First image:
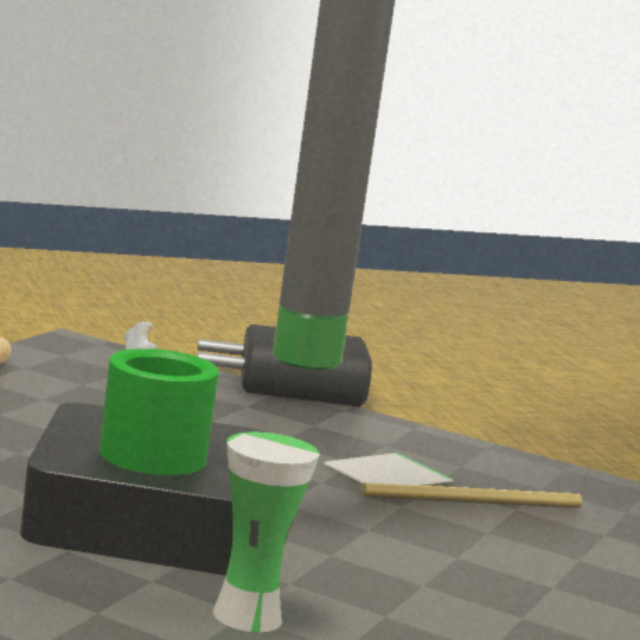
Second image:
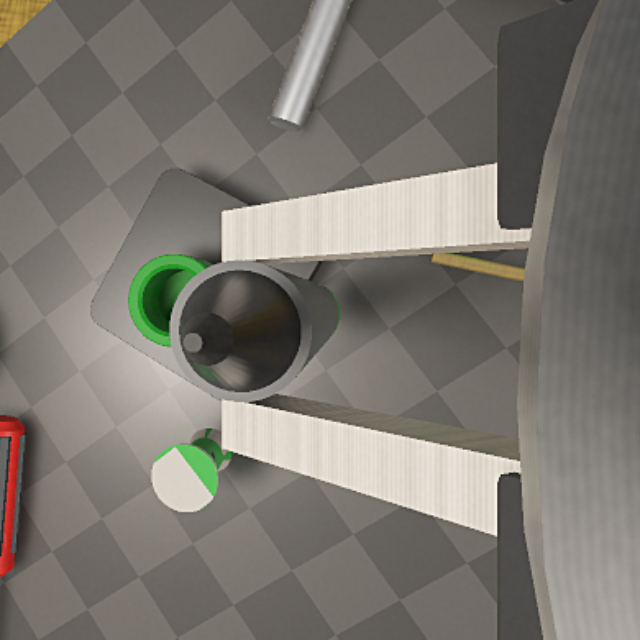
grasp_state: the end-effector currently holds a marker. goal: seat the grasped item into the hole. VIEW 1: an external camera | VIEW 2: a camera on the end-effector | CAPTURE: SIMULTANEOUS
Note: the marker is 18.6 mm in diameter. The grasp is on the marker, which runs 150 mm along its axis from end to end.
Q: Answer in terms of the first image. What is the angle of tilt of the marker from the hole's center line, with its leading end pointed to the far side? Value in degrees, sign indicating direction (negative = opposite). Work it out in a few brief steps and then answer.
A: If it were straight, the marker would be seen about 75° from end-on
It's seen about 75° from end-on
Its rear end leans 75 - 75 = 0°
=> 0

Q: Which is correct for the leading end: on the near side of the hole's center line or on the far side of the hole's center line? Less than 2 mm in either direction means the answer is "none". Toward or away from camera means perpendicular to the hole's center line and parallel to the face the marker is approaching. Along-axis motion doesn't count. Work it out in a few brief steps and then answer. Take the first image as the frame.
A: The first image: leading end at [306, 360], hole at [164, 363]
The second image: leading end at [307, 313], hole at [172, 300]
Let g be the gap along the axis, d the offset away from the first image's camera, and s the offset to the right in the first image
s ≈ 37.2 mm
In the first image it looks 5.4 mm out along the axis: 0.96 g + 0.27 d - 0.01 s = 5.4
In the second image it looks 4.7 mm across the axis (down is positive): -0.86 d + 0.51 s = 4.7
Solving: g = 1.3 mm, d = 16.6 mm
=> Far side
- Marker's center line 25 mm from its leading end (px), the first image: [319, 271]
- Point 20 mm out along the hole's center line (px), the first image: [173, 290]
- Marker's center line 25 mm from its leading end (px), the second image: [300, 315]
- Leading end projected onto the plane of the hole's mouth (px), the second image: [307, 313]
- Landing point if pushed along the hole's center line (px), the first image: [305, 366]

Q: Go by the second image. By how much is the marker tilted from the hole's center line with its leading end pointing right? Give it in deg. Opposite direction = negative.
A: 1
